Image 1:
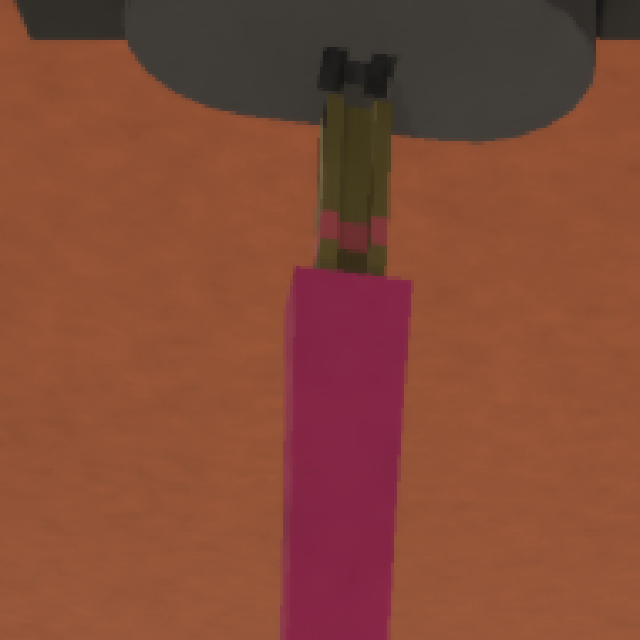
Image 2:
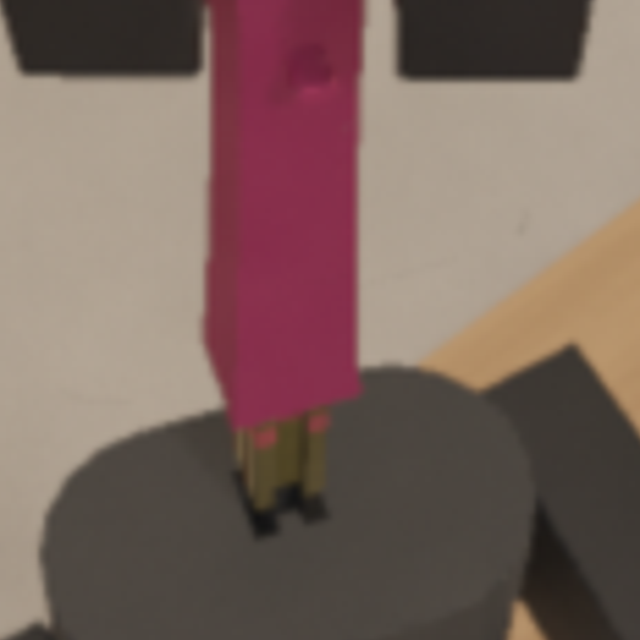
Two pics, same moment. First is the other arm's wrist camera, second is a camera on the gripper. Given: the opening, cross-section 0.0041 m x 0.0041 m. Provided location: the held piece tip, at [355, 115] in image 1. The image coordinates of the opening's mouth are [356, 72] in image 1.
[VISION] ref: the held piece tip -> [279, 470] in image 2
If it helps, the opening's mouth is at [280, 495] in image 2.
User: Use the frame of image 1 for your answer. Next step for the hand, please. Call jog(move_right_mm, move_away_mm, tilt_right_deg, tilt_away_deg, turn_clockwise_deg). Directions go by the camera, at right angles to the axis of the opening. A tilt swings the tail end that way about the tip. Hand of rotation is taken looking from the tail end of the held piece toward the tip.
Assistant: jog(0.0, -0.1, 0, 0, 0)
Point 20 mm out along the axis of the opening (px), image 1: [343, 399]
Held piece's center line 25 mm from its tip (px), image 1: [337, 534]
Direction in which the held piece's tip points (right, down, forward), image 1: [0.02, -0.96, 0.27]
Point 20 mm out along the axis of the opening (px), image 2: [283, 306]
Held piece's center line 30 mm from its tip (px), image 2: [283, 155]
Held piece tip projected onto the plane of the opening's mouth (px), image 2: [278, 492]
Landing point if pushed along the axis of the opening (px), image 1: [357, 74]
